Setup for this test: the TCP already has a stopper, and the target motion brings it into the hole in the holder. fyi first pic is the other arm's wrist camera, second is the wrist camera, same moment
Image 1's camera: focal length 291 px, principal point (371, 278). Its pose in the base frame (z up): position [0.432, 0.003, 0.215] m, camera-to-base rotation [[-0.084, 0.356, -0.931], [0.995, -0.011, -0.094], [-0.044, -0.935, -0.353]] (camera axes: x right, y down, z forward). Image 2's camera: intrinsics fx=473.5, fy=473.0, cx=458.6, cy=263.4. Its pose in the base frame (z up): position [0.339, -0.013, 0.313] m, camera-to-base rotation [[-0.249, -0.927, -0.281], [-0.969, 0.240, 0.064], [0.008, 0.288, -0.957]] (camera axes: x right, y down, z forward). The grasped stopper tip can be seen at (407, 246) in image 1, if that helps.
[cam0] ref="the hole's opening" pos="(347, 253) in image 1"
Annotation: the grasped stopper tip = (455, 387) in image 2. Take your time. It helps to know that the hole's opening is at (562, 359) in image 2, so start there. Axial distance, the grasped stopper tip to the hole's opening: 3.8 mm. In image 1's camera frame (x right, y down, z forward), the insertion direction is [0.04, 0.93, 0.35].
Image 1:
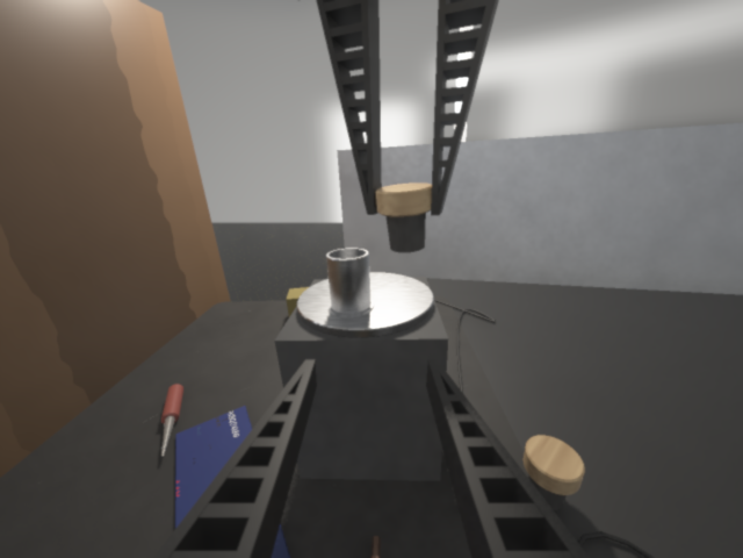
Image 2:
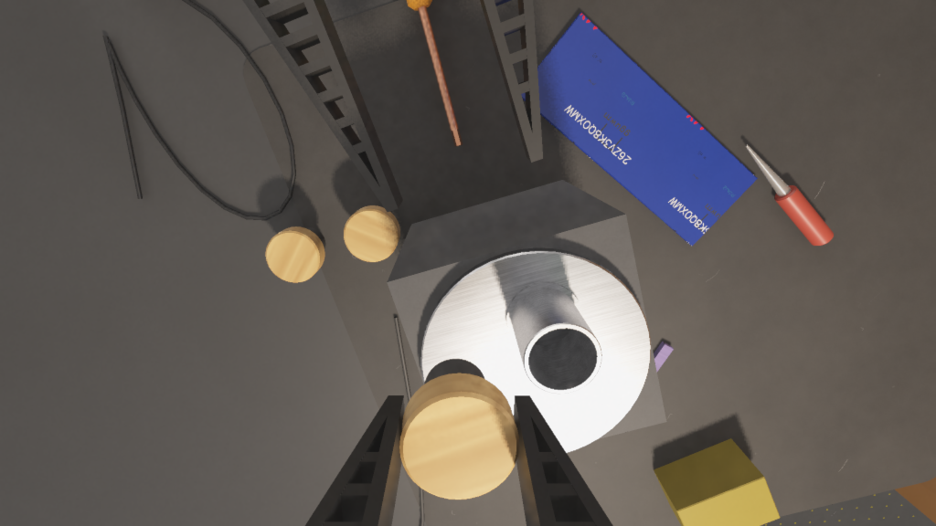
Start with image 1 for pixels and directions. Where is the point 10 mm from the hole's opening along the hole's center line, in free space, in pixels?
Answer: (346, 238)
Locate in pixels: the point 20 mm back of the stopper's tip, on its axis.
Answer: (405, 215)
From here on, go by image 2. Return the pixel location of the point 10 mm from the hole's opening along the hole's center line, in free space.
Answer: (569, 374)
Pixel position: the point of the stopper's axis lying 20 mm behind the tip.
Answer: (457, 417)
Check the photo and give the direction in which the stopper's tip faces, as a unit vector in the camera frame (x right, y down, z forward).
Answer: [-0.04, -0.21, 0.98]
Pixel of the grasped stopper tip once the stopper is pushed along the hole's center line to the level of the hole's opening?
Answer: (455, 381)
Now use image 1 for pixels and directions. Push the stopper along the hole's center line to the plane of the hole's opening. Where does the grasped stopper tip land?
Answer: (407, 252)
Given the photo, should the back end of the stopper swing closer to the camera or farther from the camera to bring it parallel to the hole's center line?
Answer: farther
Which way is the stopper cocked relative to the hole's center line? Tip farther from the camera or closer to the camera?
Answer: farther
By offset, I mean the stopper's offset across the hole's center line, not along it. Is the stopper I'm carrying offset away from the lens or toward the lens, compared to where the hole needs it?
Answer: It's offset toward the lens.
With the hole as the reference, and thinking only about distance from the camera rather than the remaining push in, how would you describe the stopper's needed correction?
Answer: Further from the camera
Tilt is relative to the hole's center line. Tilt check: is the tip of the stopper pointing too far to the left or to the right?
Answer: right
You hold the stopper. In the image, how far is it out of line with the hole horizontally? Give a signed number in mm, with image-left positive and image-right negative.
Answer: -38 mm
